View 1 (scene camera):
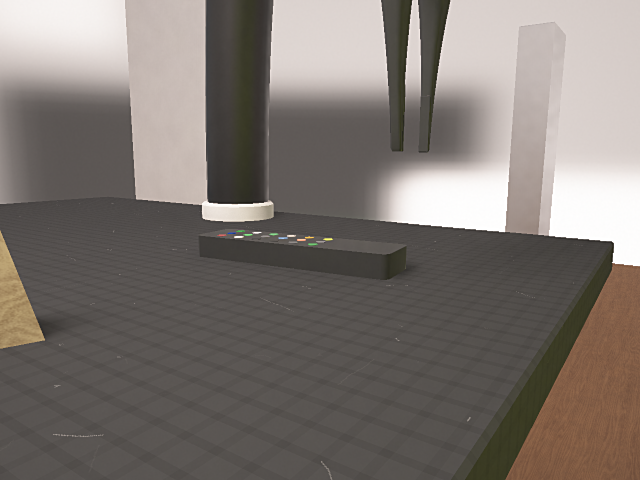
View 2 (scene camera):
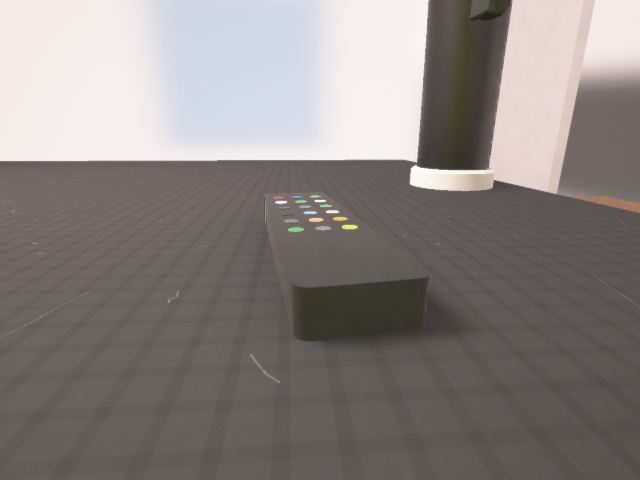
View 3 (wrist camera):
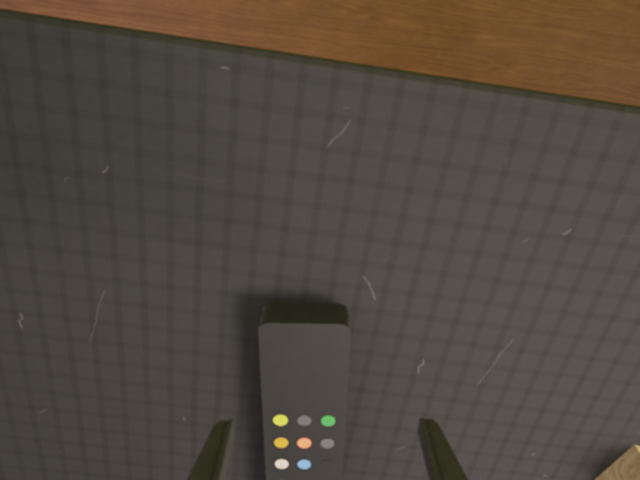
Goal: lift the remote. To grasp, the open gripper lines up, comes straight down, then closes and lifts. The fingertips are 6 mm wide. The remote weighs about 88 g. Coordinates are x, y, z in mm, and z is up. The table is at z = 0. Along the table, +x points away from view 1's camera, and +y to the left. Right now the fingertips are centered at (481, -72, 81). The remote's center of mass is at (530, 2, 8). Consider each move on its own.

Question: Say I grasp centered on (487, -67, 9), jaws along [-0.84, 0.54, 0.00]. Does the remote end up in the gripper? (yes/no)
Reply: no

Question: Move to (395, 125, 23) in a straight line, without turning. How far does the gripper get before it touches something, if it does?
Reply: About 196 mm

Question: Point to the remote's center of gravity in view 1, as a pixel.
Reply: (296, 250)

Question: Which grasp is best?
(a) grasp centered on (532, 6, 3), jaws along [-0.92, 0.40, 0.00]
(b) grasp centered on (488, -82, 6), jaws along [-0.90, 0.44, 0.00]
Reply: (a)

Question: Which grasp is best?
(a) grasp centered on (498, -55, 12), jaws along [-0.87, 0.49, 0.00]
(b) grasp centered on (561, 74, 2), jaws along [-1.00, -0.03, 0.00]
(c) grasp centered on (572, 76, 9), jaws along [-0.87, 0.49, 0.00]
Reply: (a)

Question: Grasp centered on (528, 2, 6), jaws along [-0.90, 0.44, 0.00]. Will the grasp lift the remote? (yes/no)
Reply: yes

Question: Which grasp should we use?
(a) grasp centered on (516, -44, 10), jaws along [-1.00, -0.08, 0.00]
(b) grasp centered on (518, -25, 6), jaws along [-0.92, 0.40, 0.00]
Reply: (b)

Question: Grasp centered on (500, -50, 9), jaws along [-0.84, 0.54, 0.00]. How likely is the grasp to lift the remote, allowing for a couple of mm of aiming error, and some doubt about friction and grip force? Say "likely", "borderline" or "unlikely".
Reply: likely

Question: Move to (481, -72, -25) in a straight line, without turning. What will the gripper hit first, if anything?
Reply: The table

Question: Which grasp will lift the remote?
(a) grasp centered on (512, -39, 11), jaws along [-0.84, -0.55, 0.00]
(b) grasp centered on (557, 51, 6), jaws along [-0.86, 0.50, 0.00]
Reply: (b)

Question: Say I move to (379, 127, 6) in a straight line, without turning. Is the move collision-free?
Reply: No.
